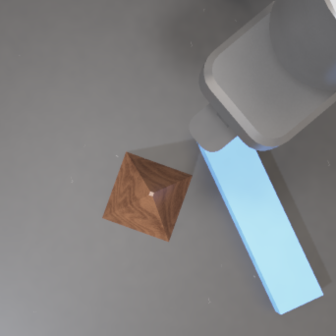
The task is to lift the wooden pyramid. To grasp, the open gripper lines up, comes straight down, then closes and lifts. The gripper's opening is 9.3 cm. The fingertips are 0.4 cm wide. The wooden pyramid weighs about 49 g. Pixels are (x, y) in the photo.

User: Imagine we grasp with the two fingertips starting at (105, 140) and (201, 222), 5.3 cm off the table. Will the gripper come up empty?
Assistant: Yes.
